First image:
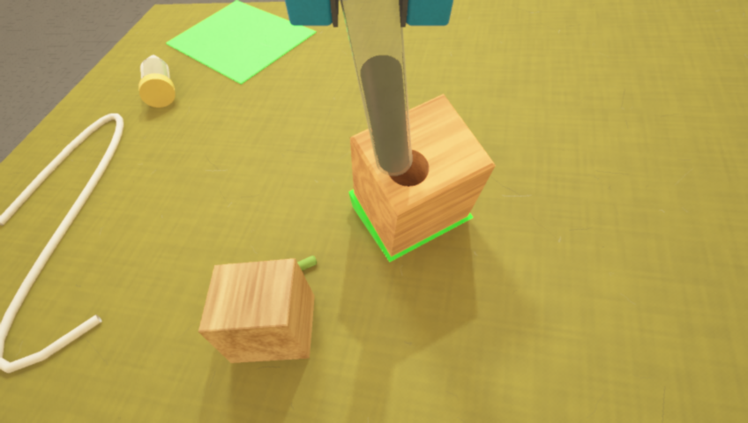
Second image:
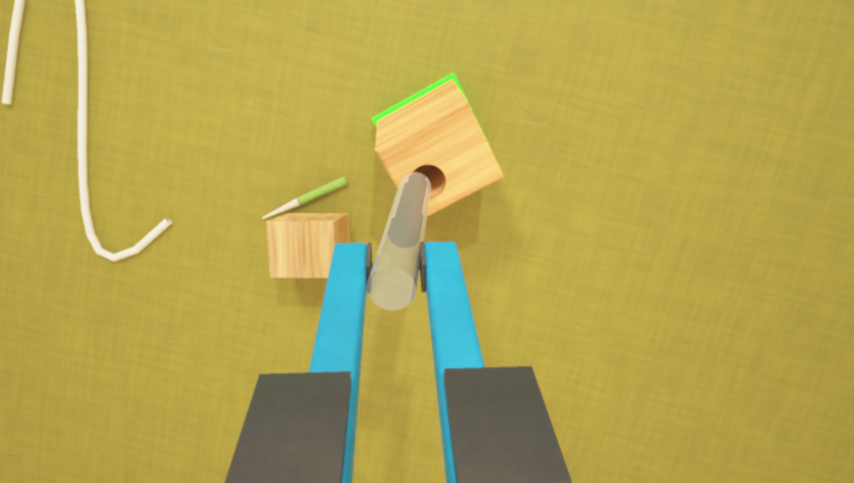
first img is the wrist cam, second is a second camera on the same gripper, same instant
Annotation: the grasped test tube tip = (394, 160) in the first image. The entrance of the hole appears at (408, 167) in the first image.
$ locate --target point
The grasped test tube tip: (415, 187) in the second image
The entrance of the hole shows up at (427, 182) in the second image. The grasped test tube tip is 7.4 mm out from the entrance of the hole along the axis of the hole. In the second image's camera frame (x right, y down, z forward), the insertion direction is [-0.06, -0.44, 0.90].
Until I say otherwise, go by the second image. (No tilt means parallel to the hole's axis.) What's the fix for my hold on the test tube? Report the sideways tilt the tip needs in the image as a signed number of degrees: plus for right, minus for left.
-7°
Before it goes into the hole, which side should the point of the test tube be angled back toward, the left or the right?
It should be angled back toward the left.
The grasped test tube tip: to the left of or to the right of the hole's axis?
left
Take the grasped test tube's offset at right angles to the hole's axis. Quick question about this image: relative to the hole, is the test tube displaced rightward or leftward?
It's displaced leftward.
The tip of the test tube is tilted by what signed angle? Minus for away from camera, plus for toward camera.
-3°
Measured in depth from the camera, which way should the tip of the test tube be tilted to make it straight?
Toward the camera
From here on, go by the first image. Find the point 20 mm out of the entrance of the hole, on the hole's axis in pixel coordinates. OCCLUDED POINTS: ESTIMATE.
(411, 147)
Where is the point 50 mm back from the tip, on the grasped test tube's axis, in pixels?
(384, 96)
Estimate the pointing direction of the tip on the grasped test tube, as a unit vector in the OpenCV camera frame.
[0.12, 0.41, 0.91]
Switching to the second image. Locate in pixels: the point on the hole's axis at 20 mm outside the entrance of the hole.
(430, 194)
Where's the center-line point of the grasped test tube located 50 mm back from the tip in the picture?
(407, 220)
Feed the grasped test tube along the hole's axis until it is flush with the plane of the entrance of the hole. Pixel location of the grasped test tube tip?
(414, 182)
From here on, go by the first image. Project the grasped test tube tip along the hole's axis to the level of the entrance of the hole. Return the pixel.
(393, 167)
